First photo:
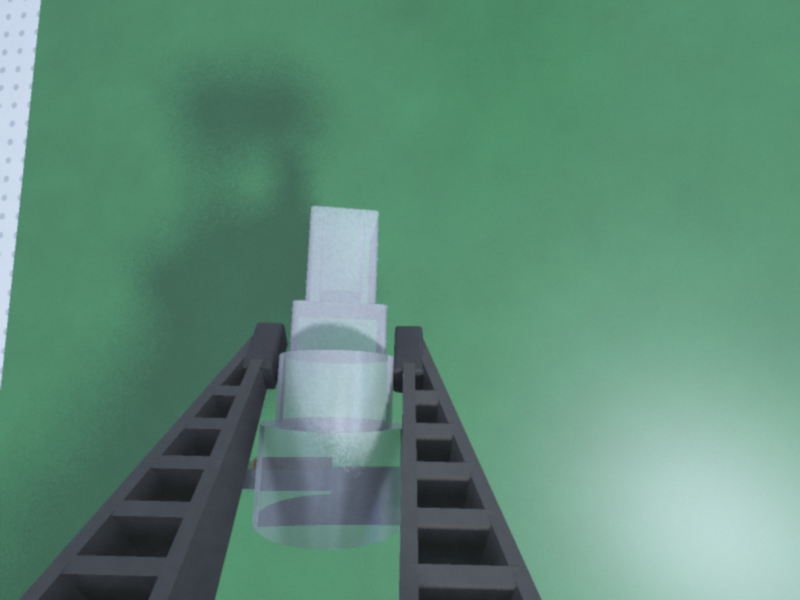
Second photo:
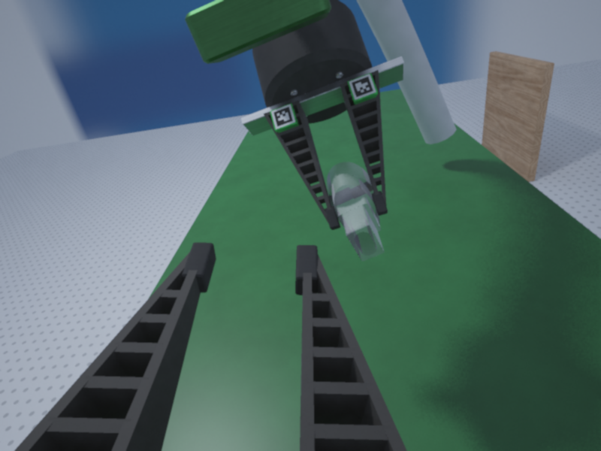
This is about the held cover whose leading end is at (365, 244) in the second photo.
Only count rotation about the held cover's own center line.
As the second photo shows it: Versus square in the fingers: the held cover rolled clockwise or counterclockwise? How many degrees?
counterclockwise, 9°
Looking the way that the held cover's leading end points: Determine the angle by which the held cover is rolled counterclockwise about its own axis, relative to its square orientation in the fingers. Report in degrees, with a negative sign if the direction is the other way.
-9
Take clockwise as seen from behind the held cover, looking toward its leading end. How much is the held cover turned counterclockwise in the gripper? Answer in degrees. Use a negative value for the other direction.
-9
